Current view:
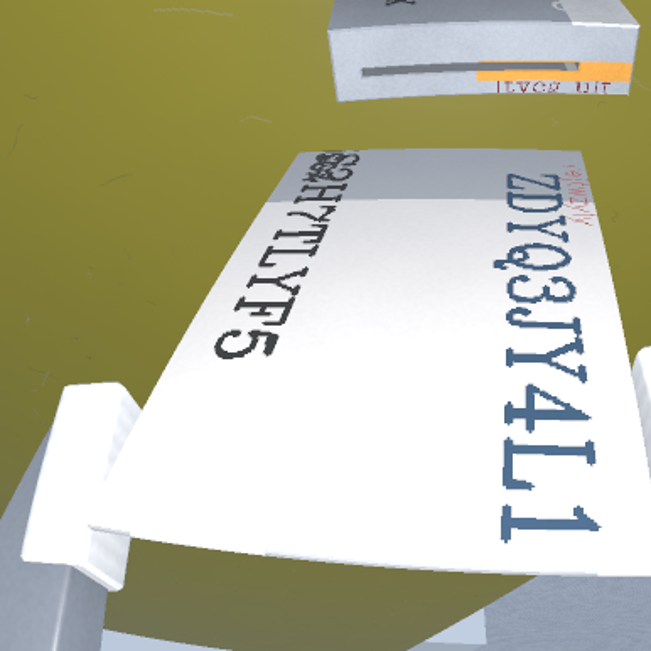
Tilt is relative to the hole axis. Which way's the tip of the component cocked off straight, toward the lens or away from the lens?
Away
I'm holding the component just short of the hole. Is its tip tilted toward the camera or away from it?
Away from the camera.
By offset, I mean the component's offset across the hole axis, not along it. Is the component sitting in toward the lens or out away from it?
in
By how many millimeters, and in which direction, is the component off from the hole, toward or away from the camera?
7 mm toward the camera
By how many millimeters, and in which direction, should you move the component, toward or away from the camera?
7 mm away from the camera
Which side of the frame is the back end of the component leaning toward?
Left
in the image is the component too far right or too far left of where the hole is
too far left
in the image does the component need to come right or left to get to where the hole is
right
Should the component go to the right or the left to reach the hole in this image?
The right
